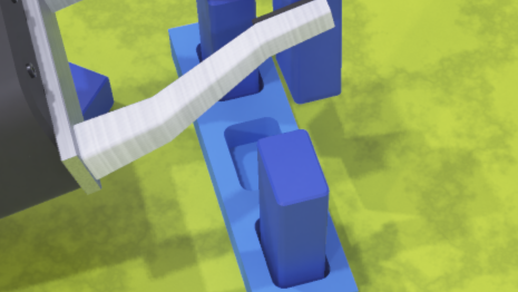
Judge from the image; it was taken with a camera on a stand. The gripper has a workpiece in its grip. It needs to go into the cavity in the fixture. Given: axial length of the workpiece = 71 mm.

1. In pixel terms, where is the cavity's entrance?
(259, 153)
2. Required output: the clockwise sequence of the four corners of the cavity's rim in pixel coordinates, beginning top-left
(221, 127), (275, 114), (298, 179), (242, 193)
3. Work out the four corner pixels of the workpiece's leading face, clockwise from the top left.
(276, 56), (318, 47), (340, 94), (297, 105)
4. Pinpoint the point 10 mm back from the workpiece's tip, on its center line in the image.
(307, 55)
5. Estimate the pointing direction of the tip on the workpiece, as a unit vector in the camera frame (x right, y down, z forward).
[0.03, 0.57, 0.82]
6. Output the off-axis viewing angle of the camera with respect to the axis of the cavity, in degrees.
36
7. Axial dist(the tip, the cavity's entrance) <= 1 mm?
No
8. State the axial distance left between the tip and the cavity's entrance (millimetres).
35
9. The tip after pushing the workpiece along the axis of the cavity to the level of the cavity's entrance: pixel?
(306, 131)
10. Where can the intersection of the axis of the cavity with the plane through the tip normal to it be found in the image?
(257, 98)
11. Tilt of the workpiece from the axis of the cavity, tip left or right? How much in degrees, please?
2 degrees right
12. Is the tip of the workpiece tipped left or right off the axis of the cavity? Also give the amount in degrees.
2 degrees right
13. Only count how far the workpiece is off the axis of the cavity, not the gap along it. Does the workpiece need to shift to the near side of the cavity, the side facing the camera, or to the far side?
near
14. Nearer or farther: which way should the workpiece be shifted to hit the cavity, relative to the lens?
Nearer
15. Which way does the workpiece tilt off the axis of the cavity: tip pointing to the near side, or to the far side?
Near side
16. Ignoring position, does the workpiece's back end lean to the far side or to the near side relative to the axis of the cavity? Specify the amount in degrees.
7 degrees to the far side
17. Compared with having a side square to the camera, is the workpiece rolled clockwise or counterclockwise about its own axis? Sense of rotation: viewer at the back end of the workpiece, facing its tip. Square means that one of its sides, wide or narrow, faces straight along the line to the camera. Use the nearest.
Counterclockwise
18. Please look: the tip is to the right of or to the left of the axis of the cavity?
Right
